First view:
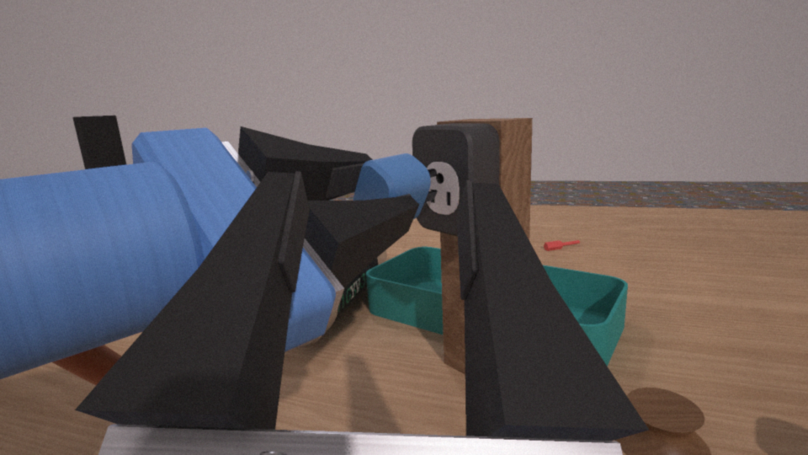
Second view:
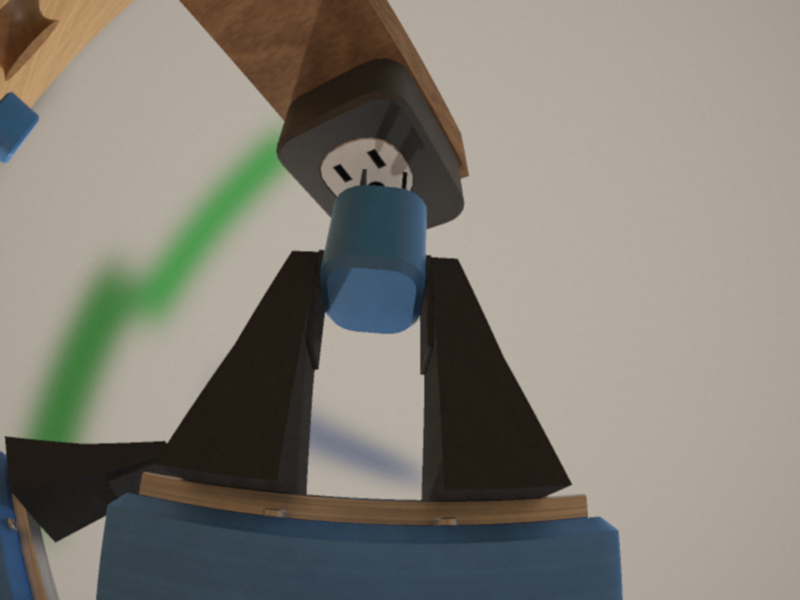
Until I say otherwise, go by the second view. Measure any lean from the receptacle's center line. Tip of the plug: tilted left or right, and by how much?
Right by 4°
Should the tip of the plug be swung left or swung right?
It should be swung left.
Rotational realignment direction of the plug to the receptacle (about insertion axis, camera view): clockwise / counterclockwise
counterclockwise
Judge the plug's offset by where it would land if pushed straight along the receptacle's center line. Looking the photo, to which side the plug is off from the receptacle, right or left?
Right
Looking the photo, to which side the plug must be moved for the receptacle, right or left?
Left
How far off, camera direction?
2.0 mm too far from the camera.
